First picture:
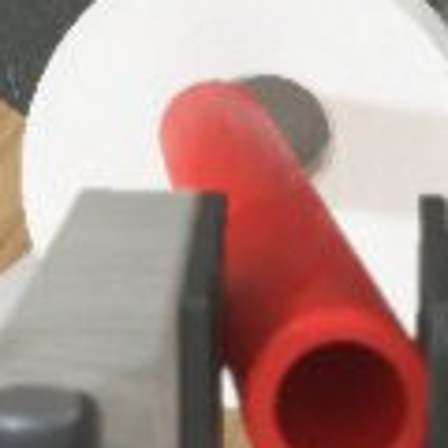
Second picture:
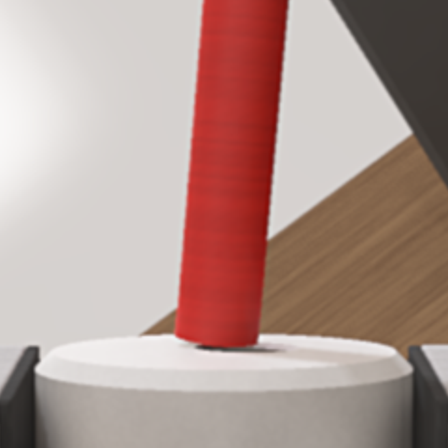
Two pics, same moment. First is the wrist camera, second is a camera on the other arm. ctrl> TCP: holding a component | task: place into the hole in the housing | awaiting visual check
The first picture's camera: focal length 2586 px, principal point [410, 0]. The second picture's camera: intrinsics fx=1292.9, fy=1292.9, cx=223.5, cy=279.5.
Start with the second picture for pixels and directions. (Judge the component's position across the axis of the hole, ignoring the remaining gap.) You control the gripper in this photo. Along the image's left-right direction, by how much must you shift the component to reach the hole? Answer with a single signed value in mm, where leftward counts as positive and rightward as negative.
-4 mm
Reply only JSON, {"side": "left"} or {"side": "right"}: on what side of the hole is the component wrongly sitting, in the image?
{"side": "left"}
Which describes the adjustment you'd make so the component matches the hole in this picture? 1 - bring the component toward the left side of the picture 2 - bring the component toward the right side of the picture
2
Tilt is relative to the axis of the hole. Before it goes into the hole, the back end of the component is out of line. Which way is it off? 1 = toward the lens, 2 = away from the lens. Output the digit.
1
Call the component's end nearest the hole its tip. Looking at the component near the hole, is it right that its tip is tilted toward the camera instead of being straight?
No
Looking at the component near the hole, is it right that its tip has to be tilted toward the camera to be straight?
Yes
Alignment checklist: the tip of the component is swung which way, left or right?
left
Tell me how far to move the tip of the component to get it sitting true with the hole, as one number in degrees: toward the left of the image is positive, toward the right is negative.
-5°
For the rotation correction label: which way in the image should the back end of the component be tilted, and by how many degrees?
Left, 5°
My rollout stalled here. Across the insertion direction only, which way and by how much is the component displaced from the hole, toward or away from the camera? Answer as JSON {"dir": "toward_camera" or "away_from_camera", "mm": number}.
{"dir": "away_from_camera", "mm": 3}
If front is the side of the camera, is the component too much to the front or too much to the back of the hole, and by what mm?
Too much to the back, 3 mm.
